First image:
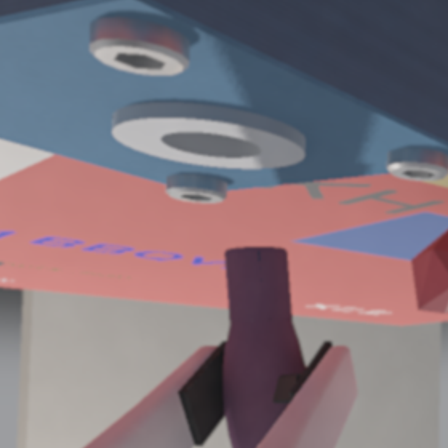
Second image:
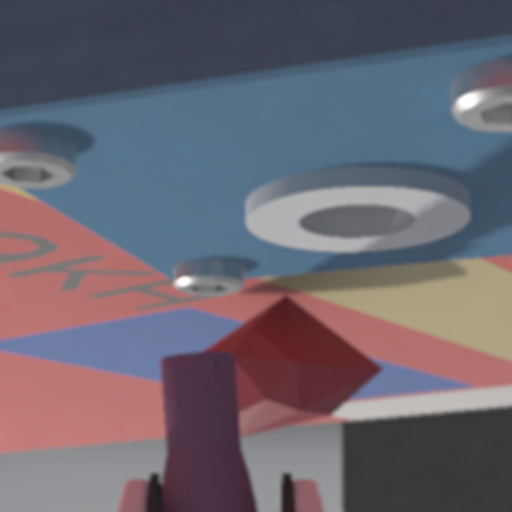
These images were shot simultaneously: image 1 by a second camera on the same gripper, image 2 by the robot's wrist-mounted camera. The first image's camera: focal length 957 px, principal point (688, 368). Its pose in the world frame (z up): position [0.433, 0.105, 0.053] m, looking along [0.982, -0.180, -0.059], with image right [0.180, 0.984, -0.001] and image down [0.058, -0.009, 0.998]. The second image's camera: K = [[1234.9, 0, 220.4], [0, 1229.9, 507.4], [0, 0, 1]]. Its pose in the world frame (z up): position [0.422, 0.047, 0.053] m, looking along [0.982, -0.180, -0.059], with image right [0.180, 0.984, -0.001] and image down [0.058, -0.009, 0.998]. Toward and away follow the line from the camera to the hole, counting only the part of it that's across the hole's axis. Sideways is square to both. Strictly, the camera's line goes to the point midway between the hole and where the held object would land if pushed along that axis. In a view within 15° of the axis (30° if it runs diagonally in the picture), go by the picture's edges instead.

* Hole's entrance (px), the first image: (212, 145)
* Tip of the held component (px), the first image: (256, 250)
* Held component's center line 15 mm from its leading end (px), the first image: (263, 354)
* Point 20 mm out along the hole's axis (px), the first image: (206, 340)
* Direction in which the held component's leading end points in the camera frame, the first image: [-0.07, -1.00, -0.01]
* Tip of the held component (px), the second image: (197, 356)
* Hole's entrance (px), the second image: (357, 222)
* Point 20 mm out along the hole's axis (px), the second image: (358, 472)
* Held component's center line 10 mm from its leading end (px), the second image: (203, 445)
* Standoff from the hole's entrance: 3.5 mm
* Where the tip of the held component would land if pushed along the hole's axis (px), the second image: (197, 325)
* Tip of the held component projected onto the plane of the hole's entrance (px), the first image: (256, 226)

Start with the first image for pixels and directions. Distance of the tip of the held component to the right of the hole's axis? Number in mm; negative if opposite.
5.0

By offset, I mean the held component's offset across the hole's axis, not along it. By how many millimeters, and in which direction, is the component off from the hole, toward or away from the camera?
41.7 mm away from the camera

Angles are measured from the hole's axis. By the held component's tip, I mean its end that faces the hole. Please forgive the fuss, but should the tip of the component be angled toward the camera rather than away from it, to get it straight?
No

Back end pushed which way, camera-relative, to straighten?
Toward the camera.

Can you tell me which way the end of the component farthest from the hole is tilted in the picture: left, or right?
Right

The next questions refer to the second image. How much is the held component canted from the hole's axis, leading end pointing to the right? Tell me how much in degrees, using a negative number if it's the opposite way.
-4

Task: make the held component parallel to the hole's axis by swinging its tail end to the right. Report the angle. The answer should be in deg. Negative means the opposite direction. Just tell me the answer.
-4

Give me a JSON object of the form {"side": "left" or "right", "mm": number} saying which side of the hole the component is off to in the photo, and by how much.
{"side": "left", "mm": 14.8}
